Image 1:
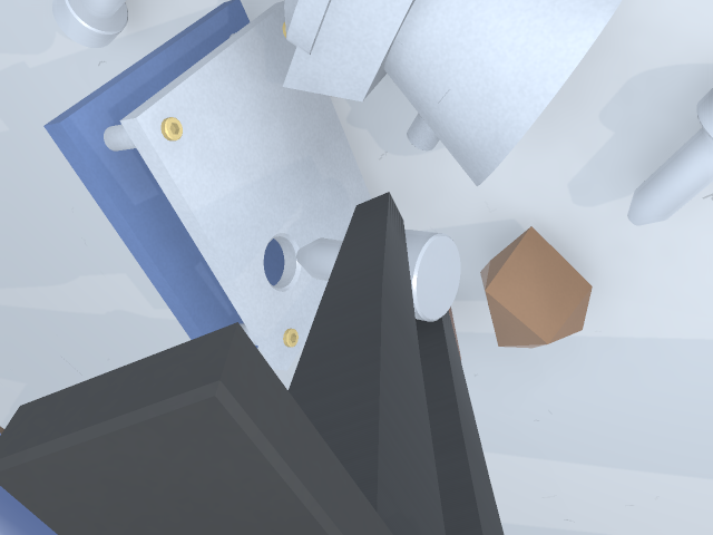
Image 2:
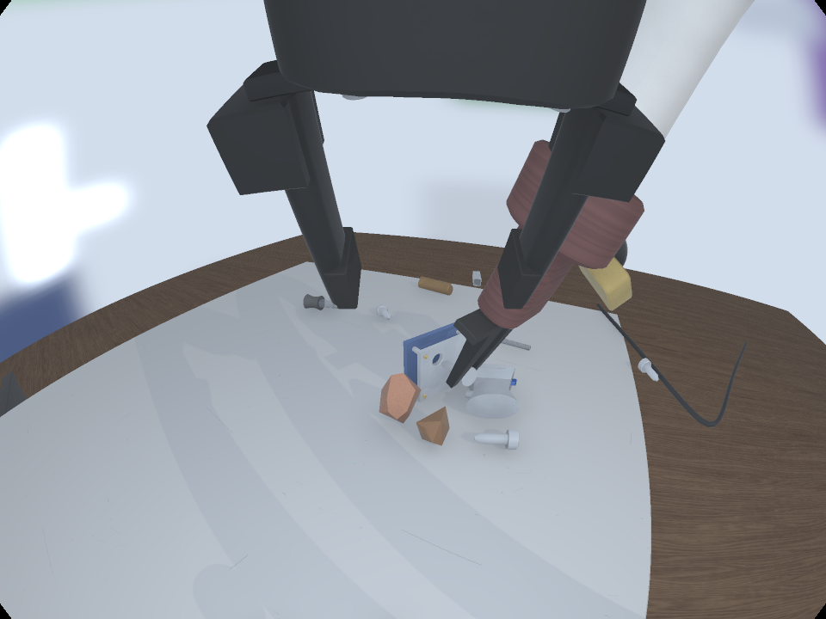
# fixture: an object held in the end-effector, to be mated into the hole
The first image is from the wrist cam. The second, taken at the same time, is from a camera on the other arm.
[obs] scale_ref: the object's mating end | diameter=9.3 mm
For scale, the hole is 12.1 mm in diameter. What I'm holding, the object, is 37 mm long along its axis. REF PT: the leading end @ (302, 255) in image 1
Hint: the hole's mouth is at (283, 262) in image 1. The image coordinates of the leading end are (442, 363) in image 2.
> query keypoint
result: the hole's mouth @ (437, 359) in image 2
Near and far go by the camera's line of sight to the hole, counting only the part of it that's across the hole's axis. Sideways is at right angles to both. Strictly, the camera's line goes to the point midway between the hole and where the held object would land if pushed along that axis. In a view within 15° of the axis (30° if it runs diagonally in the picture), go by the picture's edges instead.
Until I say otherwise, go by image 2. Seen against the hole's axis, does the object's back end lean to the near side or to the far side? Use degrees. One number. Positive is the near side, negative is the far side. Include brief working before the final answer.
Leading end at (442, 363)
30 mm back along its center line: (464, 374)
If it were straight, that would be at (465, 378)
The difference has a component of 2.5 px to the near side
At about 0.62 px/mm, that's 2.5 / 0.62 = 4.0 mm
Its back end leans asin(4.0 / 30) = 8° that way, so its leading end points to the far side
Final answer: 8
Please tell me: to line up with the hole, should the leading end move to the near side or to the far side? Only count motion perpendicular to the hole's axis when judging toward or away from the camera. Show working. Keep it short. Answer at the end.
Image 2: leading end at (442, 363), hole at (437, 359)
Image 1: leading end at (302, 255), hole at (283, 262)
Let g be the gap along the axis, d the offset away from image 2's camera, and s the offset downward in image 2
s ≈ 0.0 mm
In image 2 it looks 5.3 mm out along the axis: 0.78 g + 0.62 d = 5.3
In image 1 it looks -1.5 mm across the axis (down is positive): -1.0 d + 0.09 s = -1.5
Solving: g = 5.6 mm, d = 1.5 mm
Final answer: near side
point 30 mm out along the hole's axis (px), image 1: (394, 262)
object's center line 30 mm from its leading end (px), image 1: (411, 273)
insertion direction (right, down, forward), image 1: [-0.84, 0.00, 0.54]
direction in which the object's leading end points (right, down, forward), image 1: [-0.78, -0.13, 0.61]
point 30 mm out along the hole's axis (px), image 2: (460, 374)
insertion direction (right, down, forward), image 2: [-0.60, -0.33, 0.73]
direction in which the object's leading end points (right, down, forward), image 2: [-0.56, -0.20, 0.81]
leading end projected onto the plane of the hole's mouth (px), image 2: (438, 360)
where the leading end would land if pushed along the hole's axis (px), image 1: (283, 255)
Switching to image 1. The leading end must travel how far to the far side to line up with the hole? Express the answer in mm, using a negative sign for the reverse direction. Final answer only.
-0.1
